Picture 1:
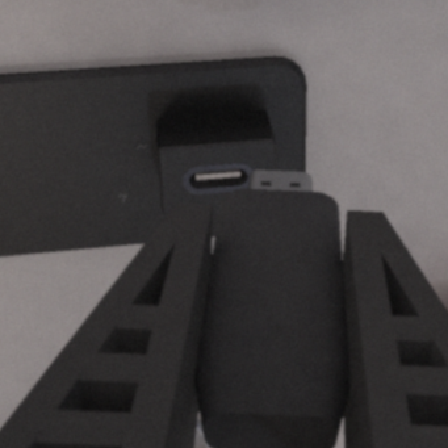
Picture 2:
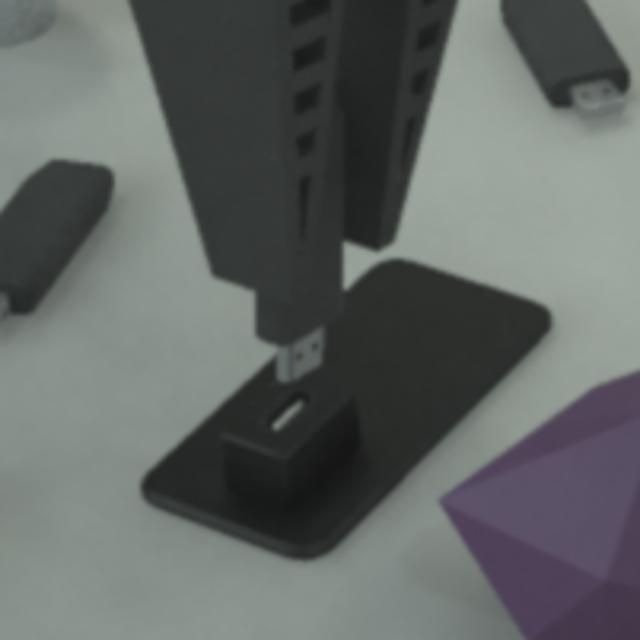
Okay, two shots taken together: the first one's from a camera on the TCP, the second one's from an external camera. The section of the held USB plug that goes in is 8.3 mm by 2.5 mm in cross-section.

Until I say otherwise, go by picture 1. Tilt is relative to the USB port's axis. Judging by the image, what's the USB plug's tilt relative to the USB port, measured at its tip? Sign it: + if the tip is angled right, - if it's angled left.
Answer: 10.1°
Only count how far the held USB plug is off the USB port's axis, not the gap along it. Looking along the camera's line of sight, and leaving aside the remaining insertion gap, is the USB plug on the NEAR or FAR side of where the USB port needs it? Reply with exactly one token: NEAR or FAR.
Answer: NEAR
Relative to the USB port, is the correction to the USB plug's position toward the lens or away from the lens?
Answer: Away from the lens
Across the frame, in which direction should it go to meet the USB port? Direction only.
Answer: left
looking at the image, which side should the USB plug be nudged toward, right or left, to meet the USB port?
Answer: left
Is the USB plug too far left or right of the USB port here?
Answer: right
